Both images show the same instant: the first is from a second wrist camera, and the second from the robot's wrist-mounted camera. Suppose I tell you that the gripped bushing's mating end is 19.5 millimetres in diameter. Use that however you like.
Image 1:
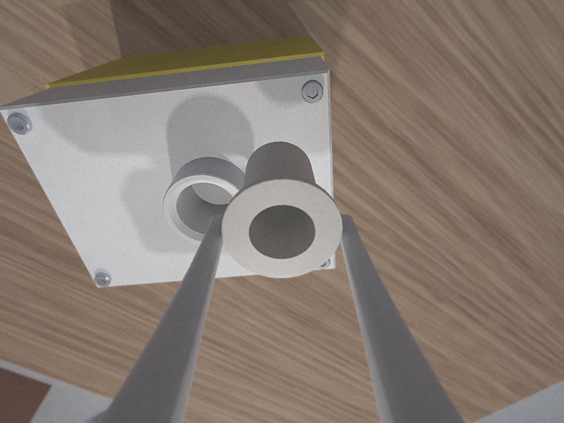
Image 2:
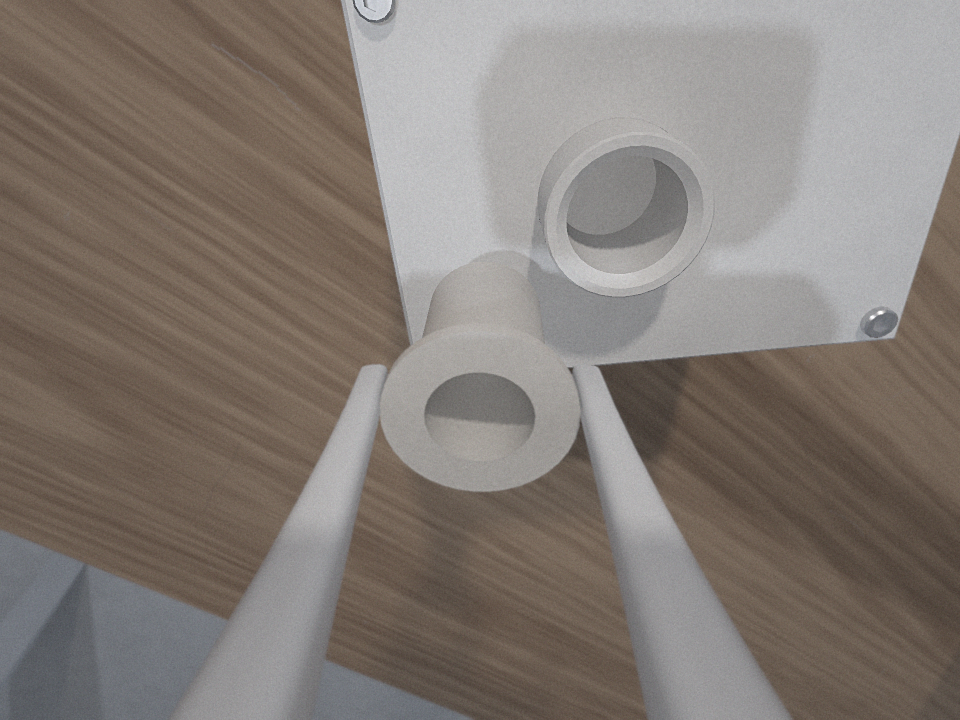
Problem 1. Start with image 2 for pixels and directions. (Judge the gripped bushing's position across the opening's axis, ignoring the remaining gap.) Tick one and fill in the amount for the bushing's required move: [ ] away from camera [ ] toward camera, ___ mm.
Toward camera, 7.3 mm
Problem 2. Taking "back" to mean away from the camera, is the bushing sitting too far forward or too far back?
too far back
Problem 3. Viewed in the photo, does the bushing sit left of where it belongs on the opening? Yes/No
Yes
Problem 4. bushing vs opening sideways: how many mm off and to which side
27.7 mm, left
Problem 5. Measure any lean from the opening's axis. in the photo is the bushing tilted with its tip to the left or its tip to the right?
right
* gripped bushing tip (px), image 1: (278, 173)
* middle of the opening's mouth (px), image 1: (206, 212)
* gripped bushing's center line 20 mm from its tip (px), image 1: (280, 208)
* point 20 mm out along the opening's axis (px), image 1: (192, 251)
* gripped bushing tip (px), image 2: (485, 313)
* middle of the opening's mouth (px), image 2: (629, 221)
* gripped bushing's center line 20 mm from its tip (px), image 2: (481, 376)
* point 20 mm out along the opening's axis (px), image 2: (662, 269)
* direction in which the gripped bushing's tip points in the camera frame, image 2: [0.03, -0.53, 0.85]
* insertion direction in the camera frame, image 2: [0.00, -0.53, 0.85]
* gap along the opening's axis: 2.7 mm
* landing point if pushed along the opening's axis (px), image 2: (484, 306)
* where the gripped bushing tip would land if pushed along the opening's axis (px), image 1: (279, 169)
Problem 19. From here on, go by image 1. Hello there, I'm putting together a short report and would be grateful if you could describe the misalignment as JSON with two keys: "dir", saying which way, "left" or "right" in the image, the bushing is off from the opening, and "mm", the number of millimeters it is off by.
{"dir": "right", "mm": 19.3}
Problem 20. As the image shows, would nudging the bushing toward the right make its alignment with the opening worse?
Yes
